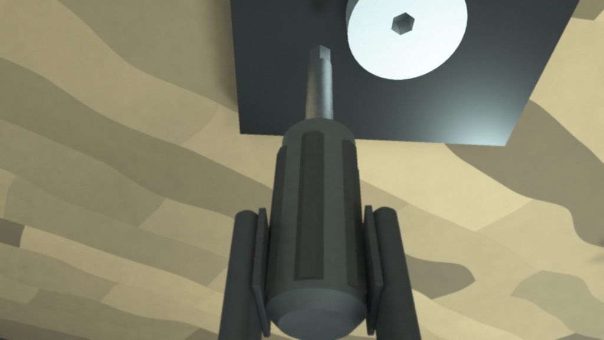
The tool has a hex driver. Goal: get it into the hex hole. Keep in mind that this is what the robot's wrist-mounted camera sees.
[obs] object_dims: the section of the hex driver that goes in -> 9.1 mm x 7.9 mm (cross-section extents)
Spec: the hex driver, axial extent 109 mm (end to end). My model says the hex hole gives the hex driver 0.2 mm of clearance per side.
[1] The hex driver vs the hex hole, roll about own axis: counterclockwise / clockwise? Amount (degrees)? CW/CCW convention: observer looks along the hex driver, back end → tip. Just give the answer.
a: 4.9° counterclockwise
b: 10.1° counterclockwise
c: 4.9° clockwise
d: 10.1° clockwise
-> a
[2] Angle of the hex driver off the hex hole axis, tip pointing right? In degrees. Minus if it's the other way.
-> 1.4
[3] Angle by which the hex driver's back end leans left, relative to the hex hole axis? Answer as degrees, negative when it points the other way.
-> 1.4
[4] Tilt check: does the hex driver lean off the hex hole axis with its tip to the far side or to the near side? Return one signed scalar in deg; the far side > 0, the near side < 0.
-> -0.5
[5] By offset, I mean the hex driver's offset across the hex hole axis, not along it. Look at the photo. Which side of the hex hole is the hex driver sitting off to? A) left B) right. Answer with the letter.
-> A
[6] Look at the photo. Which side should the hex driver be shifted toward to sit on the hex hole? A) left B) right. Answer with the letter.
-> B
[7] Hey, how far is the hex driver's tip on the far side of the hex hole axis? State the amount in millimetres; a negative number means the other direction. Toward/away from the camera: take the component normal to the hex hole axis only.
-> 1.7
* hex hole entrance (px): (402, 24)
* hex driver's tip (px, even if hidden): (320, 54)
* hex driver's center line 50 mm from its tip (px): (318, 141)
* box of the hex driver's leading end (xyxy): [311, 45, 328, 62]
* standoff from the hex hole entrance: 6.7 mm
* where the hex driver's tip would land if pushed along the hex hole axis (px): (319, 45)
